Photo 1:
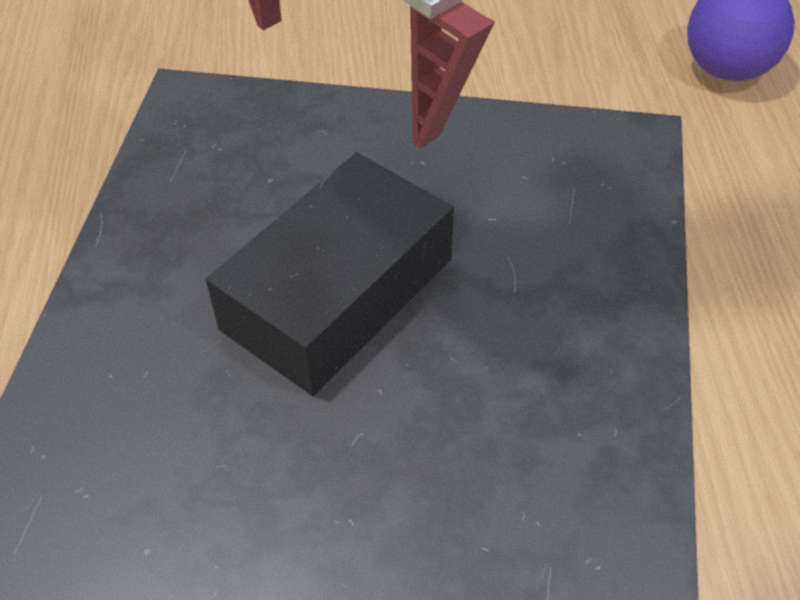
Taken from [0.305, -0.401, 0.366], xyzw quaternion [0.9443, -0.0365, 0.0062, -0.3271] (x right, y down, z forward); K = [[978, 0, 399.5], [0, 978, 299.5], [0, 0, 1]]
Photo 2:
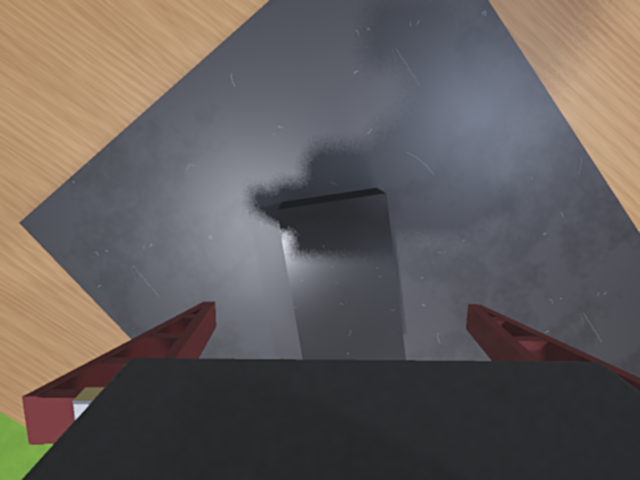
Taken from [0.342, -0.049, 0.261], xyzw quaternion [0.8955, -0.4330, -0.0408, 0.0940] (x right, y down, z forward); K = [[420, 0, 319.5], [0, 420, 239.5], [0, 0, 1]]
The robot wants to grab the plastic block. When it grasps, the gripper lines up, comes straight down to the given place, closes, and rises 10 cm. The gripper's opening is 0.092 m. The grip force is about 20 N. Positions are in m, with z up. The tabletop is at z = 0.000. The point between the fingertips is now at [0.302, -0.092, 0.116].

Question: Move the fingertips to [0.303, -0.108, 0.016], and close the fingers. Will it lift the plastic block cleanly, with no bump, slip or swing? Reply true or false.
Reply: true

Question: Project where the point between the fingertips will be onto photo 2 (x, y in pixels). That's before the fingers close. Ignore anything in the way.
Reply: [353, 266]

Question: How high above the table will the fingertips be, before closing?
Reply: 0.016 m

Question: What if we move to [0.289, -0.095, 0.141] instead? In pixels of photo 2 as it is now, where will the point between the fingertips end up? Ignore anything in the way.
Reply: [326, 380]

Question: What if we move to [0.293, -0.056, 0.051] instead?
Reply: [268, 239]
